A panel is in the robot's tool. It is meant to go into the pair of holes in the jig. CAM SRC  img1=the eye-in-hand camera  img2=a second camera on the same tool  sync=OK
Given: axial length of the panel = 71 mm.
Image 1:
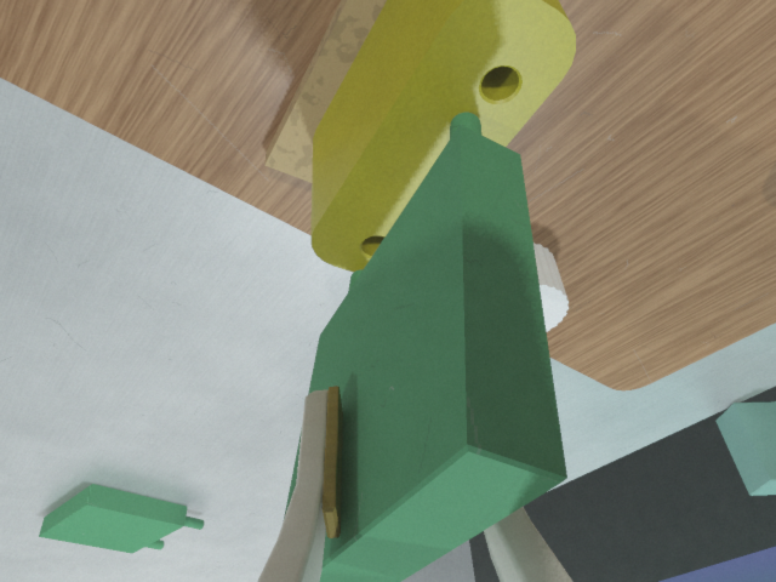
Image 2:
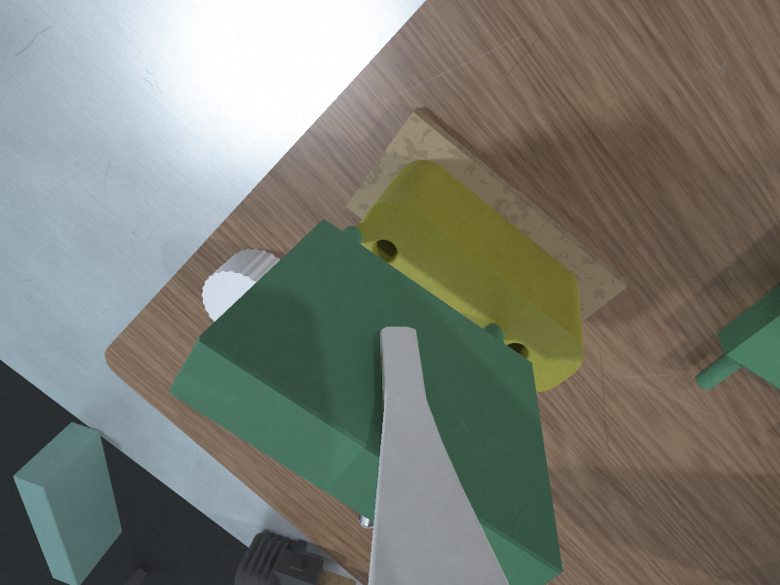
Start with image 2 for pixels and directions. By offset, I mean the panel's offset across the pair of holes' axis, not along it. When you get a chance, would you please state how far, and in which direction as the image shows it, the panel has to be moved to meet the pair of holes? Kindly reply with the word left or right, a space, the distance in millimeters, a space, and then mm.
right 8.5 mm
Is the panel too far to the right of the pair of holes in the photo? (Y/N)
N
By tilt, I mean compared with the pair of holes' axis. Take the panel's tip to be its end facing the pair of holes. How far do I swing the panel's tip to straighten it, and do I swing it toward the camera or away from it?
8°, toward the camera
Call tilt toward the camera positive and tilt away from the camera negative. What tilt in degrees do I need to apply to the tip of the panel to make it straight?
+8°
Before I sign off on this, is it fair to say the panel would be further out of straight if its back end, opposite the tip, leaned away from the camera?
No
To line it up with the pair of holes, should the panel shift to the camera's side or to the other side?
the other side
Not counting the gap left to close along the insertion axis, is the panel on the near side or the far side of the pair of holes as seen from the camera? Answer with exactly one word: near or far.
near
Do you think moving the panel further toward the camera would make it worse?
Yes
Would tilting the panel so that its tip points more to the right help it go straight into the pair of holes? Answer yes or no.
yes
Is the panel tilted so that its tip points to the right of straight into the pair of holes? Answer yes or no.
no
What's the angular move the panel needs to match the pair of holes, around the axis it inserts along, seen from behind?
3 degrees clockwise
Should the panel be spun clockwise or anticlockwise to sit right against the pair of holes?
clockwise
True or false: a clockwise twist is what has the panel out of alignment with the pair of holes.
False
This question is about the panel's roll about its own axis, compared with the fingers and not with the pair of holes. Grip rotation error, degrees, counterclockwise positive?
-29°
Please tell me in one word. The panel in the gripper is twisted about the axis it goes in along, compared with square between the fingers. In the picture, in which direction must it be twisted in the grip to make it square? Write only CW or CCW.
CCW
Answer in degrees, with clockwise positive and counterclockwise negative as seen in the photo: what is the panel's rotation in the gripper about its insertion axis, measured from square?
+29°
